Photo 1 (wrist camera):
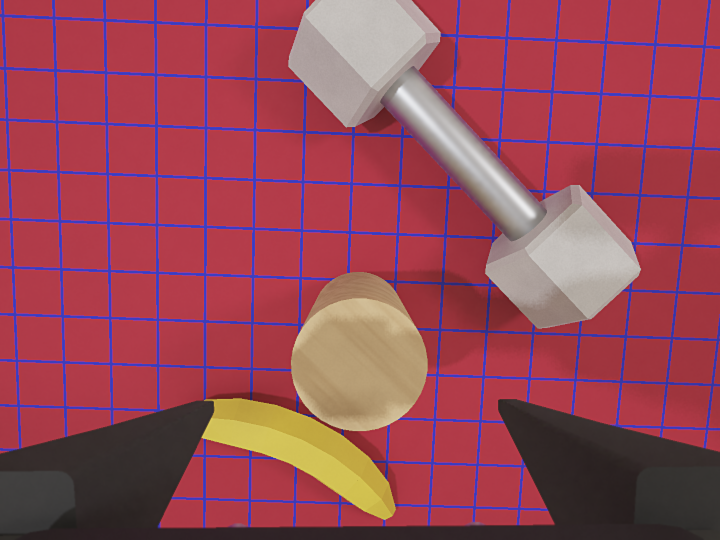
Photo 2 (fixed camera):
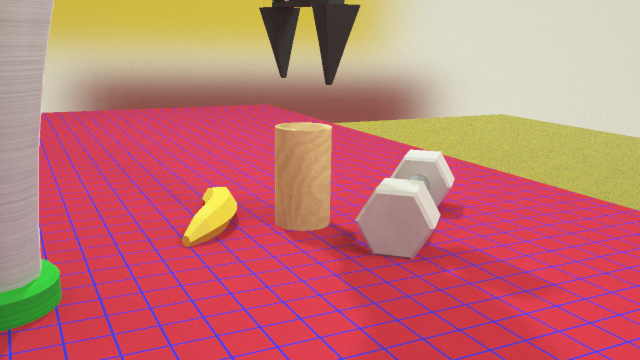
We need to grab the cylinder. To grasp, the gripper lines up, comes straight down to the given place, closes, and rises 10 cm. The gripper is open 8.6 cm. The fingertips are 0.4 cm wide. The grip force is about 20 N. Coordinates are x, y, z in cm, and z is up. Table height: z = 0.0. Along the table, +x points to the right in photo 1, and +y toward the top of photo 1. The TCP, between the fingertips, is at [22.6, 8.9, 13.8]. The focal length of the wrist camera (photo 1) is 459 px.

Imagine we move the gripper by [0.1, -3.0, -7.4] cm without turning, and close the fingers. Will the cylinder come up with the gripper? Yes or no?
No

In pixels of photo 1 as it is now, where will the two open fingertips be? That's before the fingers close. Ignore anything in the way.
[267, 405] and [450, 404]

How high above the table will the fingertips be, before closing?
6.4 cm

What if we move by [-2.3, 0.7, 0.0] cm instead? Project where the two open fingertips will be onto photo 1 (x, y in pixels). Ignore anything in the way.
[136, 385] and [422, 383]

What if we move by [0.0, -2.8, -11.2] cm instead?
[278, 374] and [433, 374]

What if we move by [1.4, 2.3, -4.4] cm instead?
[282, 304] and [500, 303]

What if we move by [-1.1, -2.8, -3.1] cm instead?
[213, 444] and [442, 442]

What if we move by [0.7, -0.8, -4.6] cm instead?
[268, 380] and [480, 379]

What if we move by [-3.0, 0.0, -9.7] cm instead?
[213, 330] and [381, 330]
